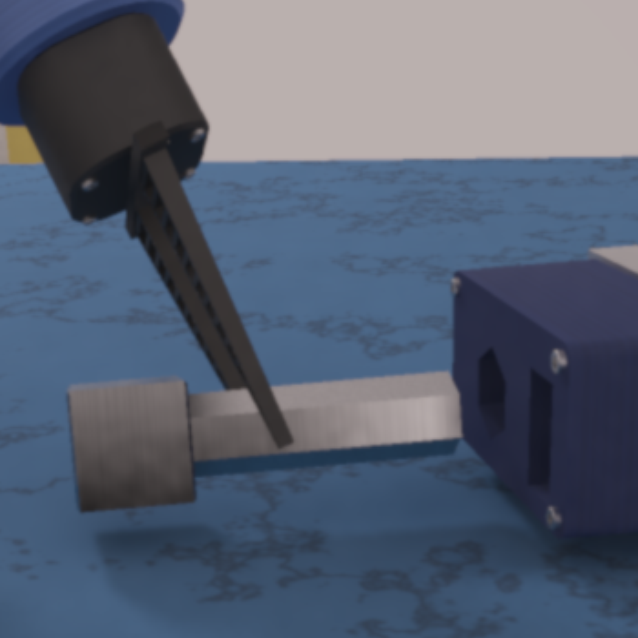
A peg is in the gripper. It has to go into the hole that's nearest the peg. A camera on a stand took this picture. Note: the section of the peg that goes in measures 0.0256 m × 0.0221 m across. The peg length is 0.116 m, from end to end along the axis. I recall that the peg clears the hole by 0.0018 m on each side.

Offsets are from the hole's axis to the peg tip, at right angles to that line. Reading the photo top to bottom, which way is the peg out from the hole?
Toward the bottom
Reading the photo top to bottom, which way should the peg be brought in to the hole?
Toward the top
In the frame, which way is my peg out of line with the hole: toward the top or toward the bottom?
bottom
